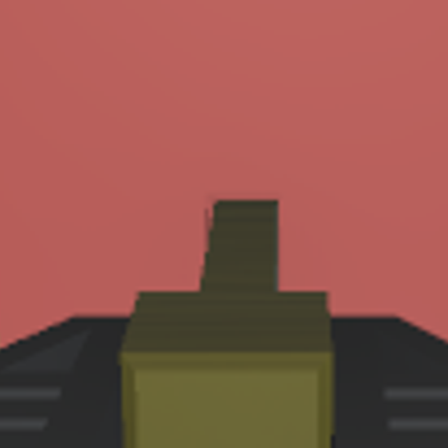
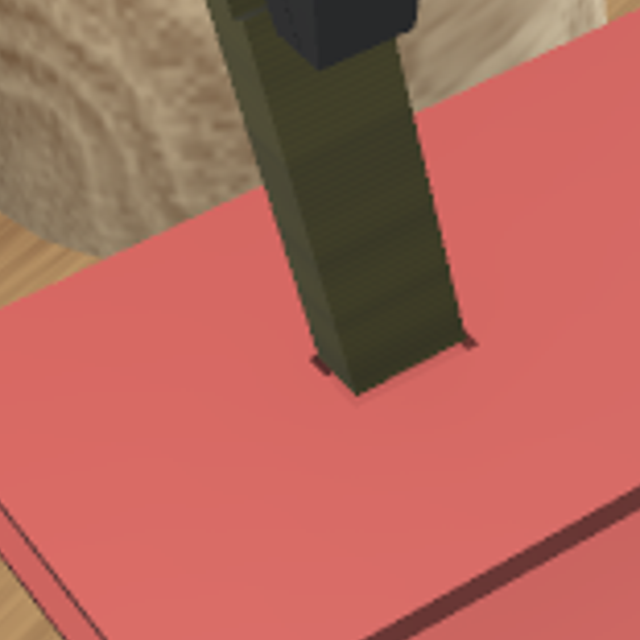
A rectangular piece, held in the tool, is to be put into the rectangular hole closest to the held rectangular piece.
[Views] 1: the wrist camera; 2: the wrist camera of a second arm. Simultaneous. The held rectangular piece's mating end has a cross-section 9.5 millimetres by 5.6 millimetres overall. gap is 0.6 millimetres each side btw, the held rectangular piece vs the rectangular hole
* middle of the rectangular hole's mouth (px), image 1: [244, 250]
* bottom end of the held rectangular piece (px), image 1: [246, 250]
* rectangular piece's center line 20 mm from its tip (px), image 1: [240, 322]
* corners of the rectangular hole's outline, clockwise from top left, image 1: [206, 193], [281, 193], [282, 305], [208, 305]
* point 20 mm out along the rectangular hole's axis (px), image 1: [237, 323]
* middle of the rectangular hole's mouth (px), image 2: [394, 351]
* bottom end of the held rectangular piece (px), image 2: [392, 347]
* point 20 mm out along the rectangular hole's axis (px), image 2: [330, 110]
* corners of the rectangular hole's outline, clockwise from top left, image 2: [308, 358], [431, 297], [479, 344], [355, 408]
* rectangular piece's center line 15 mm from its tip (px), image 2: [344, 173]
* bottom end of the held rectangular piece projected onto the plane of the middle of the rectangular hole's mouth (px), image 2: [392, 349]
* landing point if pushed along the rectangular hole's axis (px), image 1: [246, 250]
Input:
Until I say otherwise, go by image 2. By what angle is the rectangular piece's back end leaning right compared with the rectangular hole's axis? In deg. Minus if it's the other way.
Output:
0
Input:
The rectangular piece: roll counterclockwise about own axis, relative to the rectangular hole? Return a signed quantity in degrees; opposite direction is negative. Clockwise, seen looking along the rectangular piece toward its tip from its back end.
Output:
0
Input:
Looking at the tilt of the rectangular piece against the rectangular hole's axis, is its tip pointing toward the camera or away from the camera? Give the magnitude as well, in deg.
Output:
0°
